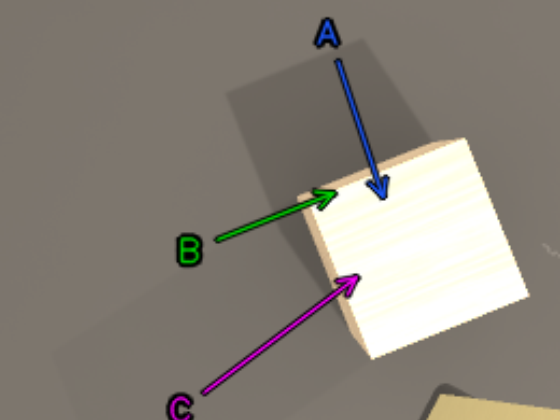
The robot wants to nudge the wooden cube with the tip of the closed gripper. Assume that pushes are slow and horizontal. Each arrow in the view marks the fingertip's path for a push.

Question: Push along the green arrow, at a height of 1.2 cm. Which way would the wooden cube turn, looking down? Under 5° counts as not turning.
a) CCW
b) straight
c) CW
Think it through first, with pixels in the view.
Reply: The push goes from [217, 239] to [333, 193].
In the view, it goes mostly right.
The center of mass is at [404, 242].
The push's line passes above the center of mass.
Pushing right, above the center of mass, turns it clockwise.
Answer: c
